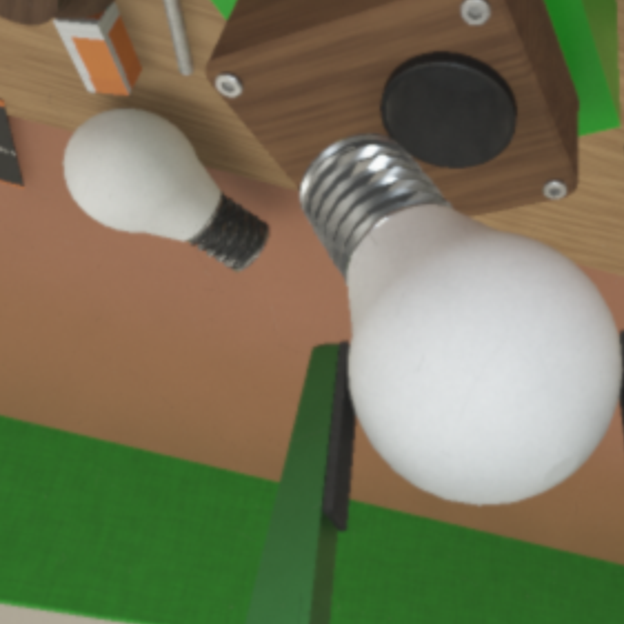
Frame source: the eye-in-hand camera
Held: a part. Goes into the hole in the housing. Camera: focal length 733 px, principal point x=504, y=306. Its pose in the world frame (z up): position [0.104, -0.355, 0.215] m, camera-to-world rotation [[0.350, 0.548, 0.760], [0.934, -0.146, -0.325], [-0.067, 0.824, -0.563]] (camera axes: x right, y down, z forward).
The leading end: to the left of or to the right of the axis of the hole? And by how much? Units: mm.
16.5 mm left

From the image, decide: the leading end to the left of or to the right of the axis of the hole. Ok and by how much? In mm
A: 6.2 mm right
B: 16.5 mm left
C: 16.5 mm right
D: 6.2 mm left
B

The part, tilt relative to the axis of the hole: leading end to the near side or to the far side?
far side

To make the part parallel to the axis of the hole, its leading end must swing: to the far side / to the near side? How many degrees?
15° to the near side

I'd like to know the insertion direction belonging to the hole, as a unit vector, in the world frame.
[0.00, 0.00, -1.00]

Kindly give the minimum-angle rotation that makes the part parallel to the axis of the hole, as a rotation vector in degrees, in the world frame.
[34, -8, 0]

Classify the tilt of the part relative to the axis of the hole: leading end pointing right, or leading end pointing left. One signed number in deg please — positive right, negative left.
-33

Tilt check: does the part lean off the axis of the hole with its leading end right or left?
left

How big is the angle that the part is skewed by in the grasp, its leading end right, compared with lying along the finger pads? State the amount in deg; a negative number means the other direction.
-30

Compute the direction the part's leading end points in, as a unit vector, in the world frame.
[-0.14, -0.56, -0.81]

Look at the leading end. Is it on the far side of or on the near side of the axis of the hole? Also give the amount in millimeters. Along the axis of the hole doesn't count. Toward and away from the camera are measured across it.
10.5 mm to the far side

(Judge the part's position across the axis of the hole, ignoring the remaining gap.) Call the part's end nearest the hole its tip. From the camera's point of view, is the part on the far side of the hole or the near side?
The far side

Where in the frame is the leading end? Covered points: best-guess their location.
x=355, y=182

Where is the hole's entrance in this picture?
x=448, y=120

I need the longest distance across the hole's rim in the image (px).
125

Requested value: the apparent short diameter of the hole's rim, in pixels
94

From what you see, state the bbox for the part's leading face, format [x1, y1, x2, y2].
[302, 134, 405, 226]

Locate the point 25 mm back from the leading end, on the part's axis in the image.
x=407, y=256

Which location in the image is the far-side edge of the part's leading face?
x=354, y=224

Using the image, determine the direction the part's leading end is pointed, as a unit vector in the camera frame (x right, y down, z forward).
[-0.52, -0.66, 0.54]

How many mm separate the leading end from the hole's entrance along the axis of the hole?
13.9 mm

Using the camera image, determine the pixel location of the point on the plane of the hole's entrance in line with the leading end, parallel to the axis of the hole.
x=366, y=137

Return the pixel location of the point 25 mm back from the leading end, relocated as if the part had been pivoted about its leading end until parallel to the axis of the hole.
x=331, y=276

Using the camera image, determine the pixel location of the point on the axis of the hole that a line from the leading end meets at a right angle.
x=440, y=166
